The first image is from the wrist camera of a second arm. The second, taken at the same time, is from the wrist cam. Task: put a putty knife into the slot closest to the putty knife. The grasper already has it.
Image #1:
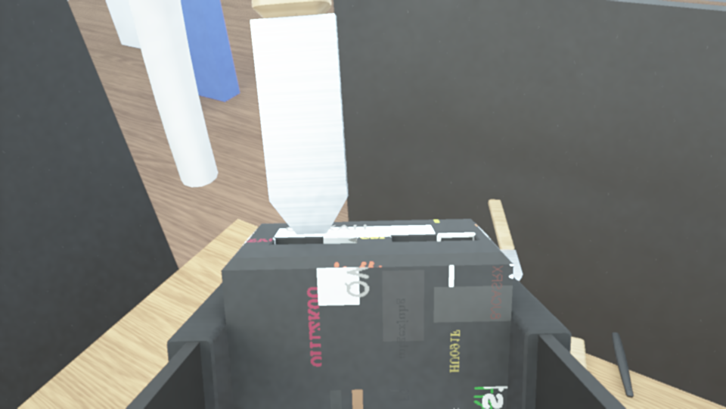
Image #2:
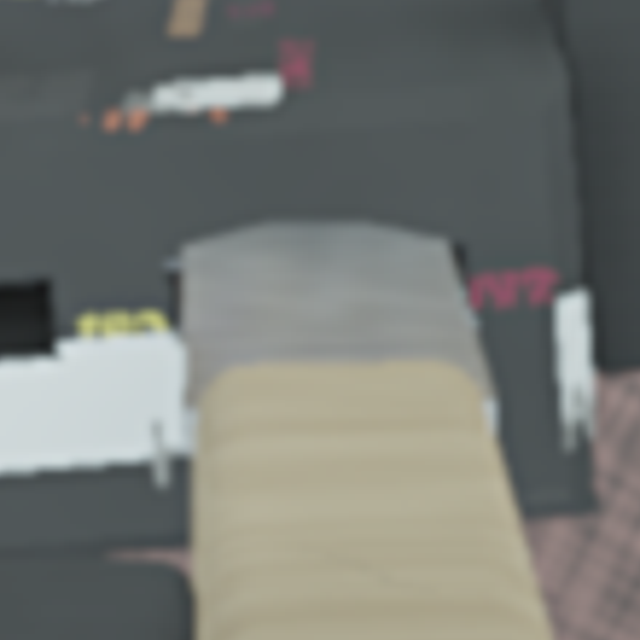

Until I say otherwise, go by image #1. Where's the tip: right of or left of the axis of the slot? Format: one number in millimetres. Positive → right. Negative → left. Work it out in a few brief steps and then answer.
Tip at (312, 233), slot at (314, 239)
Gap along the axis ≈ 3.1 mm
Pushed straight in, it lands at (312, 246)
Its miss has a component of 2.4 px left
Scale that way ≈ 4.4 px/mm
Offset = 2.4 / 4.4 = 0.5 mm
=> -0.5
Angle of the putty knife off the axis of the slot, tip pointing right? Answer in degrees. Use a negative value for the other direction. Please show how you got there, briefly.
Tip at (312, 233)
30 mm back along its center line: (300, 94)
If it were straight, that would be at (305, 94)
The difference has a component of 5.3 px left
At about 4.86 px/mm, that's 5.3 / 4.86 = 1.1 mm
Its rear end leans asin(1.1 / 30) = 2° that way, so its tip points right
=> 2
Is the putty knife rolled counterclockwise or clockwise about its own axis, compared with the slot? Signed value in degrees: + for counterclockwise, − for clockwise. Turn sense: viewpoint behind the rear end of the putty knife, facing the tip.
-4
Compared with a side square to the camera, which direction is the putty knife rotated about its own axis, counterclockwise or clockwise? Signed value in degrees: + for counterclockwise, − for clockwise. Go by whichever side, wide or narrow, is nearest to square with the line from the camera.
-12
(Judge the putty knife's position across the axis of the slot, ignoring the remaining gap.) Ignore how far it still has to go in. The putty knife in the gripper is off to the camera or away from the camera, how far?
To the camera, 5.1 mm.
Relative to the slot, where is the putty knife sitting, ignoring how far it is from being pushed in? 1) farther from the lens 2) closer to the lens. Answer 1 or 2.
2
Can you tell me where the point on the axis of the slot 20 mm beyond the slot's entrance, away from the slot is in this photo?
(310, 154)
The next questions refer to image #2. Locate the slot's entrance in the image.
(320, 295)
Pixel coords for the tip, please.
(312, 232)
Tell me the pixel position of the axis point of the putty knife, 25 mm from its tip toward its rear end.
(325, 330)
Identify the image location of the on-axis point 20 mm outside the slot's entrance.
(319, 377)
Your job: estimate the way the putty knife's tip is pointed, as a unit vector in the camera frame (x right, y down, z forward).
[-0.08, -0.17, 0.98]
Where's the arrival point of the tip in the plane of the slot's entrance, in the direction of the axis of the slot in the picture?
(312, 222)
